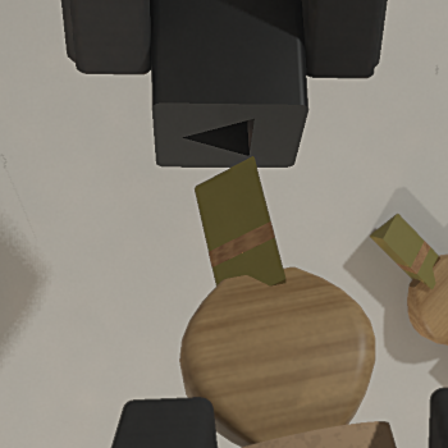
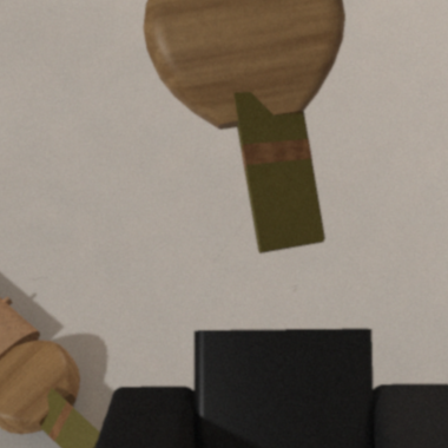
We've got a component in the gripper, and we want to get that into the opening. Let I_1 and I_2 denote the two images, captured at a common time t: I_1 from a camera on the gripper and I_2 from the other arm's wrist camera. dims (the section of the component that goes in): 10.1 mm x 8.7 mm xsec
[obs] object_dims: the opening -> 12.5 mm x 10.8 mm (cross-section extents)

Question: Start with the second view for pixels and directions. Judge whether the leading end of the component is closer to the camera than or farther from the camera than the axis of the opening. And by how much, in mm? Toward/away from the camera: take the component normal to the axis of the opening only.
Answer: Closer, 8.1 mm
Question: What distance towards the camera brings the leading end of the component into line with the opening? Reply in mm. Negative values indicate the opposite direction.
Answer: -8.1
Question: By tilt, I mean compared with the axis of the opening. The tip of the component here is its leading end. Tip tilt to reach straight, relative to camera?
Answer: 11° toward the camera.
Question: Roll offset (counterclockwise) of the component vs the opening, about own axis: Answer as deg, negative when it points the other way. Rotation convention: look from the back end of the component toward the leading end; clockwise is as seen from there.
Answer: 3
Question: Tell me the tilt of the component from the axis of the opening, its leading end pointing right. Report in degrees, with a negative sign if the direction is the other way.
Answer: 9
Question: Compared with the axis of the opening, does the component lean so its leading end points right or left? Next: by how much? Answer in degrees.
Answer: Right, 9°
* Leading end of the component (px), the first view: (233, 179)
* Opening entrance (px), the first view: (228, 138)
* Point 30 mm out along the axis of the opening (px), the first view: (235, 324)
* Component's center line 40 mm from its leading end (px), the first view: (298, 440)
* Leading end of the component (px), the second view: (281, 249)
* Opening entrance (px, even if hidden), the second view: (282, 336)
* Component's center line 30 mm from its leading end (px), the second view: (242, 17)
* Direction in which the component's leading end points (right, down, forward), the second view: [0.17, 0.98, 0.06]
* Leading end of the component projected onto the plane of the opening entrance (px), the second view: (282, 331)
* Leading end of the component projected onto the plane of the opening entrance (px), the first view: (231, 111)
